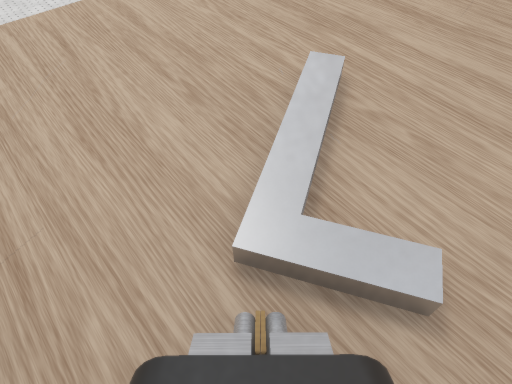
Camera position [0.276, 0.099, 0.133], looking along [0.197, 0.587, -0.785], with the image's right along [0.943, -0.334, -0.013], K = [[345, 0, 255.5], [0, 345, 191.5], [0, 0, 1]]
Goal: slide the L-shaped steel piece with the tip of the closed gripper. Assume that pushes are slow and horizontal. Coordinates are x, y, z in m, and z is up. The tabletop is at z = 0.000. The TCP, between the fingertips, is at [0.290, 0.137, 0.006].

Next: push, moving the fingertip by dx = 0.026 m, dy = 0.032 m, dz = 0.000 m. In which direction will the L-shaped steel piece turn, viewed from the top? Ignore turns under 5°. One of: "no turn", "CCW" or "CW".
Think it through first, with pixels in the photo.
The push goes from [260, 322] to [291, 231].
In the photo, it goes mostly up.
The center of mass is at [314, 165].
The push's line passes through the center of mass.
Pushing up, through the center of mass, slides it with almost no turn.
Answer: no turn
